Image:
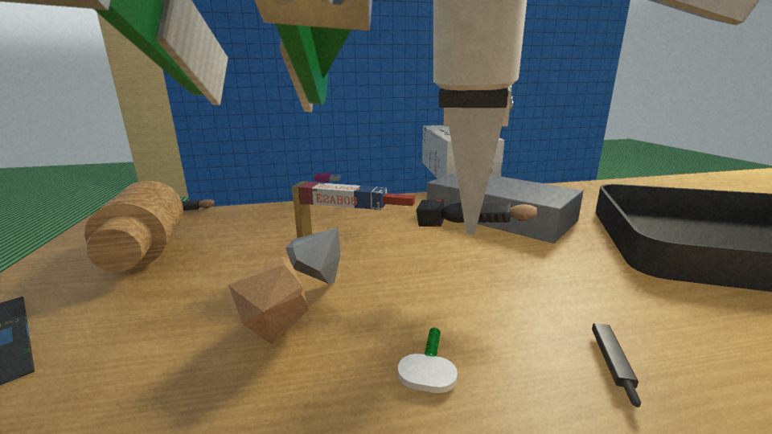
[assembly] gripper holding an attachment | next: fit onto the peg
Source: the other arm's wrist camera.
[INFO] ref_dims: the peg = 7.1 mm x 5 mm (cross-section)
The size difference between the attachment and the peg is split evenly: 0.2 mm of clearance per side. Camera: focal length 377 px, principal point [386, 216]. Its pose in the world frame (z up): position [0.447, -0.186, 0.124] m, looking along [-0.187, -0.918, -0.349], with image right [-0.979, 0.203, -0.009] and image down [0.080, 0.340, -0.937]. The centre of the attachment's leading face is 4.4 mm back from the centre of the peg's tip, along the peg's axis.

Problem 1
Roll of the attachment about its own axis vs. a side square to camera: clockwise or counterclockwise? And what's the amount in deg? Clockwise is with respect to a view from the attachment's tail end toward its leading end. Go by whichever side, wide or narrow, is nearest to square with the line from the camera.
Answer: 26° counterclockwise
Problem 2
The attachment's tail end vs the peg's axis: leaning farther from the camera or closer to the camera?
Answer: closer
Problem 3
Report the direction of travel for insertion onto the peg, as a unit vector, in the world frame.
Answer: [0.89, -0.45, 0.00]
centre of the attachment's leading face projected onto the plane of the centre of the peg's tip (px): [413, 212]
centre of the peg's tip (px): [414, 200]
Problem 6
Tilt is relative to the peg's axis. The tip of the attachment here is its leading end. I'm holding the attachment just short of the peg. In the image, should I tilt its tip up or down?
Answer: Up
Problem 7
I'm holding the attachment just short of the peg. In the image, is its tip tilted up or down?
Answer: Down
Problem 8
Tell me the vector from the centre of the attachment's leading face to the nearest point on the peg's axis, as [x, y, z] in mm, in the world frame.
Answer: [-0.9, -1.8, 7.1]
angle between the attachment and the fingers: 82°
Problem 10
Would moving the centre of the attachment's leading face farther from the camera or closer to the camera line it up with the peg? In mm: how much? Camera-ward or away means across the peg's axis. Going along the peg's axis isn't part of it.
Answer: Can't tell exactly from this view: somewhere between 12 mm closer and 3 mm farther. I'd look again from closer, or from another side.
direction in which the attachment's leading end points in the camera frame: [-0.93, 0.01, 0.37]
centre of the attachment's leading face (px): [420, 213]
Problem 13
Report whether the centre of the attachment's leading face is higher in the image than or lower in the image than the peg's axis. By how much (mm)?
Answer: 7 mm lower
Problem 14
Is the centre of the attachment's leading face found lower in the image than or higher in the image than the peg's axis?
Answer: lower
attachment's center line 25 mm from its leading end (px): [460, 212]
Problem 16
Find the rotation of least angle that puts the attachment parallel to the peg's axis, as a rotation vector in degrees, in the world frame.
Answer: [-3, -6, 5]
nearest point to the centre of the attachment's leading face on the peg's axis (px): [420, 201]
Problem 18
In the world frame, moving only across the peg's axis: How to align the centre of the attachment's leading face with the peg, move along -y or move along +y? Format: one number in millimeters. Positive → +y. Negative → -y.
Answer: -2
